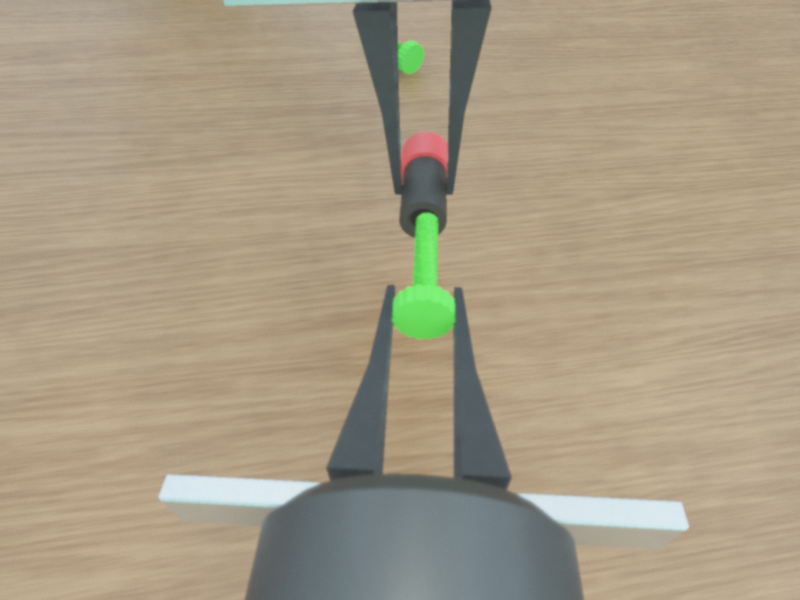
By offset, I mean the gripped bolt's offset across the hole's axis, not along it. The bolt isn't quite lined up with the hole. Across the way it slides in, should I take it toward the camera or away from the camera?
away
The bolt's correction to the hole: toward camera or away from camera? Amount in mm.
Away from camera, 1 mm.
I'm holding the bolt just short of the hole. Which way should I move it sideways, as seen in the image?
Left.
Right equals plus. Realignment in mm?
-2 mm
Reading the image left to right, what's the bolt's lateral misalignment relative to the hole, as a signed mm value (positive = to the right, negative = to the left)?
+2 mm
